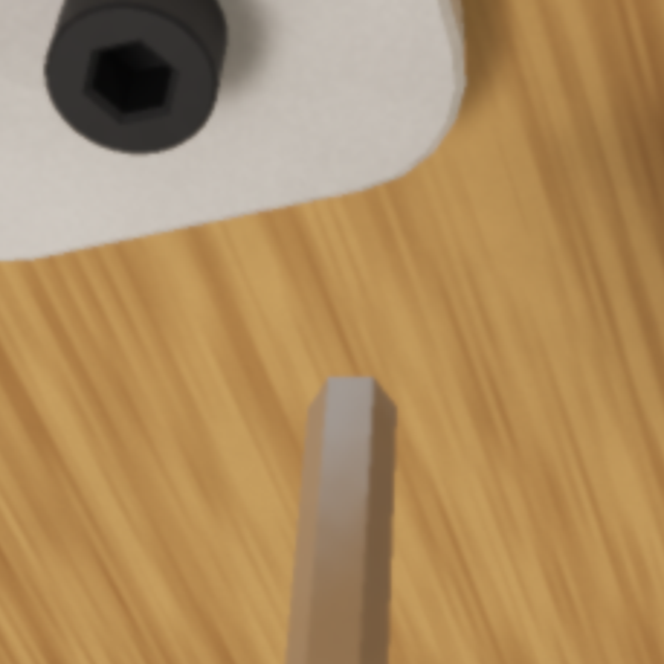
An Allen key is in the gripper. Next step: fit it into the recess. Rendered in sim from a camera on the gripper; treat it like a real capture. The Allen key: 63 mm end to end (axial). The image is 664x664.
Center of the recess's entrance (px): (130, 82)
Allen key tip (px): (352, 404)
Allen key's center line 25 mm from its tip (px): (337, 643)
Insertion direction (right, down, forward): [-0.03, -0.60, 0.80]
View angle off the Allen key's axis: 38°
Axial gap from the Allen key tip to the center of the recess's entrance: 26.5 mm
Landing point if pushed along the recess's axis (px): (364, 211)
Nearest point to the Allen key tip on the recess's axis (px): (83, 267)
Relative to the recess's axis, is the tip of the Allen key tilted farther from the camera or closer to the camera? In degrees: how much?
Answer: 0°
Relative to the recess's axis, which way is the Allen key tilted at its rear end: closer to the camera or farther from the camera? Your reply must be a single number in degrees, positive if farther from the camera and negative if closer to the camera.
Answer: 0
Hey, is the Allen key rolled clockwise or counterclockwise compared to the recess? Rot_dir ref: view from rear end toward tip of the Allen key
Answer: Clockwise
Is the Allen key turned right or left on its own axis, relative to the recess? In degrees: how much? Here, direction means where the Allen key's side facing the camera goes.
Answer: Right, 13°
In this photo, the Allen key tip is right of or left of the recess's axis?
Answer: Right
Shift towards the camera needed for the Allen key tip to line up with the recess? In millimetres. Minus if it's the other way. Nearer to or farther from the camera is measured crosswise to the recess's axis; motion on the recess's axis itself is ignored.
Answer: 8.5
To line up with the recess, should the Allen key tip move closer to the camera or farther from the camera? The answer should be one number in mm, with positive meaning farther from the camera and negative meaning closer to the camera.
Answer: -8.5
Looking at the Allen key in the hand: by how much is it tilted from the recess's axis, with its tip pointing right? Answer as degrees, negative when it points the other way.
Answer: 0
